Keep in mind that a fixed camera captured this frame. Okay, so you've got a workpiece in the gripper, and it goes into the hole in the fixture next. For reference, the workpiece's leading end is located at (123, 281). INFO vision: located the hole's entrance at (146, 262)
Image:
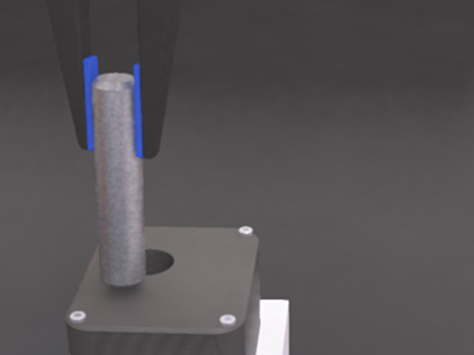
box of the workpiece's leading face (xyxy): [106, 273, 140, 288]
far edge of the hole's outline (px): (145, 249)
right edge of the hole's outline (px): (174, 259)
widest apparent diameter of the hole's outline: 56 px
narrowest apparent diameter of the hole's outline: 26 px
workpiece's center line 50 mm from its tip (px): (118, 147)
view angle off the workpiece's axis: 65 deg
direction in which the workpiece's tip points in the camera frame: [-0.03, 0.90, 0.43]
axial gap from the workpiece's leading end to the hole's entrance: 2.1 mm
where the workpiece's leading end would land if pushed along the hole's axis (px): (123, 286)
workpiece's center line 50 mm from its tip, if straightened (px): (111, 151)

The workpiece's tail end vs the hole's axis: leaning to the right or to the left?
right

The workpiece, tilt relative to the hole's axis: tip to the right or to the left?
left

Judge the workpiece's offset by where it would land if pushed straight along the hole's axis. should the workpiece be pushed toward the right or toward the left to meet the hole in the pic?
toward the right

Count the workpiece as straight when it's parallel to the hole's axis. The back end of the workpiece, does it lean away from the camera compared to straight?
Yes

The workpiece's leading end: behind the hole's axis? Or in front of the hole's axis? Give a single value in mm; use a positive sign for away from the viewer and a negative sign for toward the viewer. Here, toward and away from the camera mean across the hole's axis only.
-16.9

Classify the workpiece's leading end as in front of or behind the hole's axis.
in front
